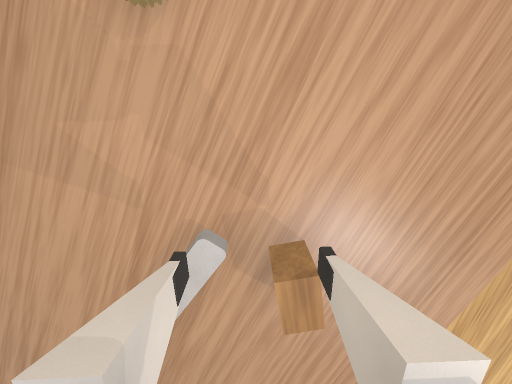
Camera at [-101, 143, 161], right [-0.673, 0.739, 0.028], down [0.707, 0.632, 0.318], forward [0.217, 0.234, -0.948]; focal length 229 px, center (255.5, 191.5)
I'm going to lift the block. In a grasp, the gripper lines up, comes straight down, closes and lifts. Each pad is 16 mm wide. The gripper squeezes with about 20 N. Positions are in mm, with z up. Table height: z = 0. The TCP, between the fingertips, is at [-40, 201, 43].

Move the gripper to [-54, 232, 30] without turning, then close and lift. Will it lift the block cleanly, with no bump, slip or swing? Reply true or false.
true

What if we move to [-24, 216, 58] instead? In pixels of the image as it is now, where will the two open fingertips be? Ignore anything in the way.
[185, 313] and [322, 307]

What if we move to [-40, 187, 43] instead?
[169, 250] and [302, 246]

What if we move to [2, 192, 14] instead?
[155, 269] and [259, 265]

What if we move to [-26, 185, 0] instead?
[174, 230] and [276, 227]

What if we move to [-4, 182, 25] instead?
[140, 266] and [254, 262]

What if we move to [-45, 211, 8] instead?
[214, 239] and [318, 235]

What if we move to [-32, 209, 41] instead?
[191, 278] and [316, 274]
